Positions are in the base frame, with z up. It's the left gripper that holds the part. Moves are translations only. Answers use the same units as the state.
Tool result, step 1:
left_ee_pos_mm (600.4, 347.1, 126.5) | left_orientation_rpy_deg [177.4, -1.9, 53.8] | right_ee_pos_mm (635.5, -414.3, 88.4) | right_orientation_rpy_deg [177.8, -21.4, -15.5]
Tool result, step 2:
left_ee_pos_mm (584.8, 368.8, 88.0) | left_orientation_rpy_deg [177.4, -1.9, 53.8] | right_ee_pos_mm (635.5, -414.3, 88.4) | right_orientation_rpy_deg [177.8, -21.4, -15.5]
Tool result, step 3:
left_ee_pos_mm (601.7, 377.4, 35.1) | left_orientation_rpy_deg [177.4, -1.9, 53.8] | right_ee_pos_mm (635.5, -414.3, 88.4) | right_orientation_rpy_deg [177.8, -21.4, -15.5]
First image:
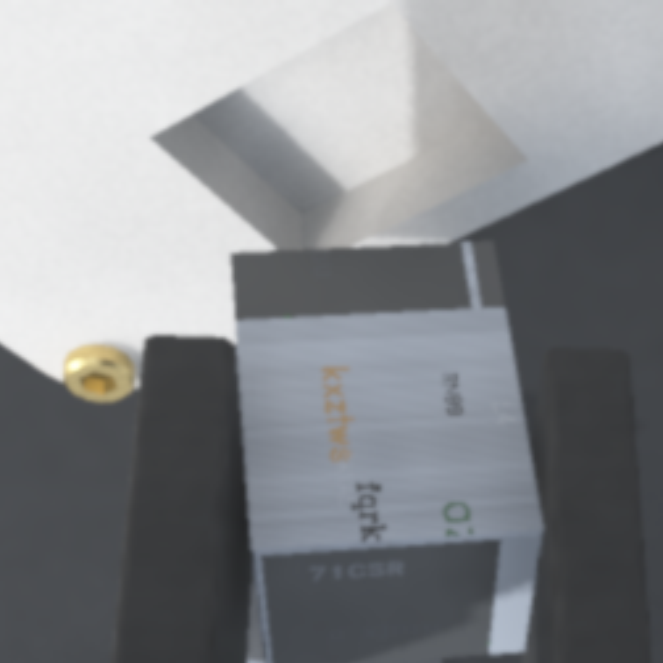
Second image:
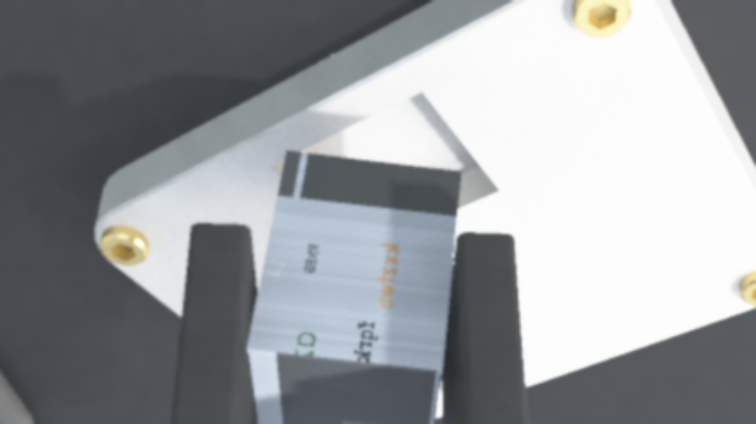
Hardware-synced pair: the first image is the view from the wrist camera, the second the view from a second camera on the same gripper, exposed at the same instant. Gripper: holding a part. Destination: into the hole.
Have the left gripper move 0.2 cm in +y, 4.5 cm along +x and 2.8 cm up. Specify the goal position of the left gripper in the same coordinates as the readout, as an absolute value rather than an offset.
(646.7, 379.4, 63.1)
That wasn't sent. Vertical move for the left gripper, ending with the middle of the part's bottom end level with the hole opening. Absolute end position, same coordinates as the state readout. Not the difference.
(601.7, 377.4, 22.9)
